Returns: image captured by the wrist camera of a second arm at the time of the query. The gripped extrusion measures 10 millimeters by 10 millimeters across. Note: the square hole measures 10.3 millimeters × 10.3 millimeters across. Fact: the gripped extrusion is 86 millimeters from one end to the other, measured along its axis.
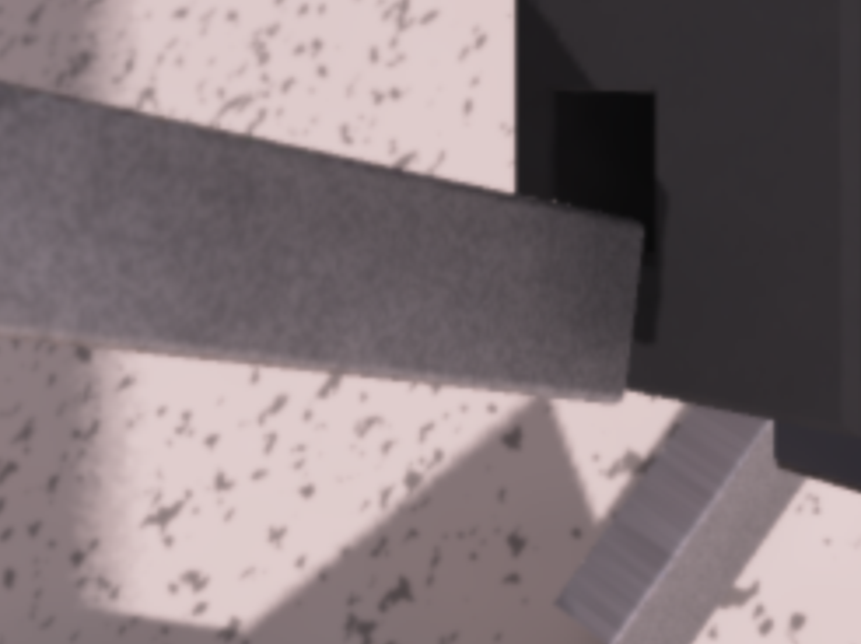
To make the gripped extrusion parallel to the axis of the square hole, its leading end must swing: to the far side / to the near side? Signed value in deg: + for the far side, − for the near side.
-16

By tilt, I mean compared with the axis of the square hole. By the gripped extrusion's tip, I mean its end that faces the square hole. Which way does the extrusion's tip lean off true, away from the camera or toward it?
Away

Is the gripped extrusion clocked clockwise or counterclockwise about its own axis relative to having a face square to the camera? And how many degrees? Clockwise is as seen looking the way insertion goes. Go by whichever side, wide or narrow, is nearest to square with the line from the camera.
2° counterclockwise

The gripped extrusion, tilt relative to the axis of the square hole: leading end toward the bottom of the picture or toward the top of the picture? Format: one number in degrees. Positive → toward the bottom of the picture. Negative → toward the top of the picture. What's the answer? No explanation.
8

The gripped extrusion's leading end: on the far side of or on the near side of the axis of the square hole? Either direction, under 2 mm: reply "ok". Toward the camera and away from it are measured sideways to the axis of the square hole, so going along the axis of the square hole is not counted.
Near side

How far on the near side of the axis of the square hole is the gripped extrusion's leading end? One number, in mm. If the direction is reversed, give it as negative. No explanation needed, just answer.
5.9

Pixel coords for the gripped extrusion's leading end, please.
x=562, y=304

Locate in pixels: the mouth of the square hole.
x=599, y=176

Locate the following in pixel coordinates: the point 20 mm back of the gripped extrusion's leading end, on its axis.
x=304, y=262

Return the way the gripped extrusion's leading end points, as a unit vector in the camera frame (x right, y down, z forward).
[0.69, 0.20, 0.70]

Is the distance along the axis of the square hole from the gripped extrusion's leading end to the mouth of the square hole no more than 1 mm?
No

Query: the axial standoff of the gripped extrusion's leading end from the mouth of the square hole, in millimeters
7.2

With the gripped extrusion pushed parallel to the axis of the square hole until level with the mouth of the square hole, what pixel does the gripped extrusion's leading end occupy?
x=665, y=299

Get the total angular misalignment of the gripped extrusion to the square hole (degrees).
18

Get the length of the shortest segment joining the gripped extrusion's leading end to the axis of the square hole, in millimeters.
9.4
